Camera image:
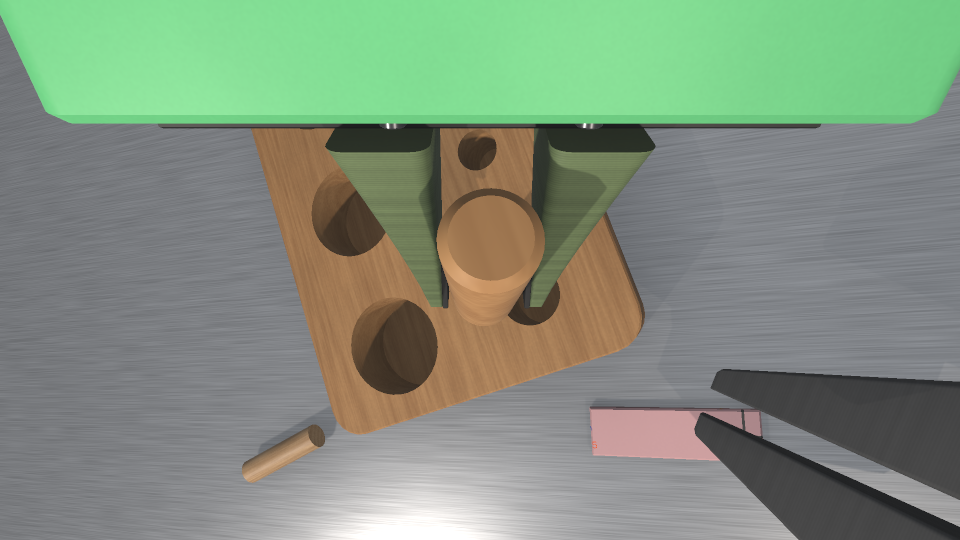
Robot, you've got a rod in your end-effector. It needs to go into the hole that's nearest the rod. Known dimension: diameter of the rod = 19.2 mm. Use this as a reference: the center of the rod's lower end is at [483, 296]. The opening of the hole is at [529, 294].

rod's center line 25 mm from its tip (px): [485, 284]
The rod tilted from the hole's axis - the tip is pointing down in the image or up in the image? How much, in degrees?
down, 7.6°
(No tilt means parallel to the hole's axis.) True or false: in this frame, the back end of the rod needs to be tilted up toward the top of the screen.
False
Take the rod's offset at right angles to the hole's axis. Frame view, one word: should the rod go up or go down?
up
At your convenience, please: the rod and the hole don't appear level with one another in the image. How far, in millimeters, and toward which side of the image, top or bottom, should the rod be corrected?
Toward the top, 1 mm
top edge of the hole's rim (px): [530, 263]
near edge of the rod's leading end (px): [507, 298]
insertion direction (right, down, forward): [0.33, 0.05, 0.94]
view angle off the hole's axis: 13.4°
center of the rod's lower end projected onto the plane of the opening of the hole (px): [488, 296]
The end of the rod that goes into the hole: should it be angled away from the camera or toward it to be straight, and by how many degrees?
Toward the camera, 18.9°
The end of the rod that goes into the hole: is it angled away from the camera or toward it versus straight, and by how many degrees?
Away from the camera, 18.9°
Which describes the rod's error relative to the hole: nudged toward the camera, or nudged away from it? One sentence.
It's nudged away from the camera.
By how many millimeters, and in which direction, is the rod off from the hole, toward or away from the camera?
14 mm away from the camera
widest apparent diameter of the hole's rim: 62 px
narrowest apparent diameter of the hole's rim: 60 px
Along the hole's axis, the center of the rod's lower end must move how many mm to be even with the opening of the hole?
Unclear from nearly end-on: roughly 0 to 13 mm. A look from the side would help.
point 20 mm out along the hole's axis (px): [512, 293]
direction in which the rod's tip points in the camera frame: [0.00, 0.17, 0.98]
